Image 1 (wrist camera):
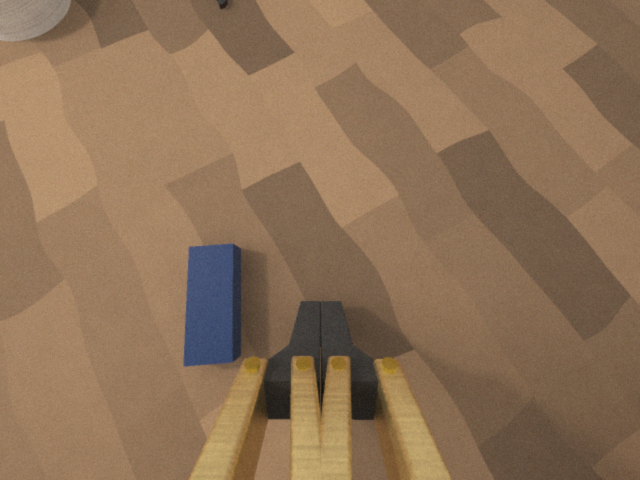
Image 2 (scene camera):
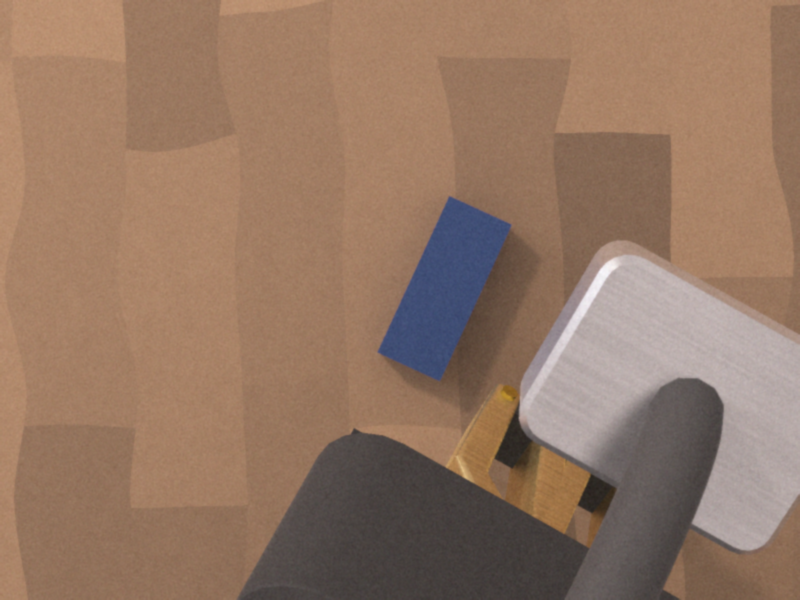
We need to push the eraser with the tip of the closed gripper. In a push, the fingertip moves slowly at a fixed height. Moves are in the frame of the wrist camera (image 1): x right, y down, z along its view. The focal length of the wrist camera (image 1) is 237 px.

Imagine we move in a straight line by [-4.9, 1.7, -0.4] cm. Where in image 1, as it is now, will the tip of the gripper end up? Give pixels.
[208, 357]

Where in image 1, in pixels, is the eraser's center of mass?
[214, 301]

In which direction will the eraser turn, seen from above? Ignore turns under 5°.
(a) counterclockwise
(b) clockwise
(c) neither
b
